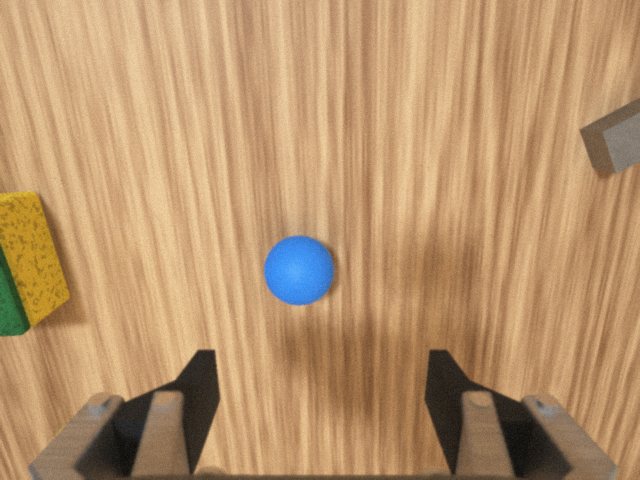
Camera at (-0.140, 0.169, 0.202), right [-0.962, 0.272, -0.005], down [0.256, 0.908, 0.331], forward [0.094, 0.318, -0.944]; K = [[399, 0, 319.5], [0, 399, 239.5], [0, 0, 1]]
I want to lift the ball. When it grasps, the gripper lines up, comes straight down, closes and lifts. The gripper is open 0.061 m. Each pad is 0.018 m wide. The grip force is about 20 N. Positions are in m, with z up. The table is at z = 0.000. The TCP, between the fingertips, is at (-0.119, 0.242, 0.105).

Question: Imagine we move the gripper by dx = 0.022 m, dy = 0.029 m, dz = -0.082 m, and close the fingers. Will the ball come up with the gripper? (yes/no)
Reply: no

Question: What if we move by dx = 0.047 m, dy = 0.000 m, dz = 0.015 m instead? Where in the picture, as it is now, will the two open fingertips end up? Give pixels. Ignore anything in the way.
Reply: (40, 450) and (267, 451)

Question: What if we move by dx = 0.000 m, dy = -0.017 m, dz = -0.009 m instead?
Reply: (205, 312) and (409, 312)

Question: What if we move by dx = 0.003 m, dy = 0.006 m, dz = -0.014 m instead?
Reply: (225, 364) and (409, 364)
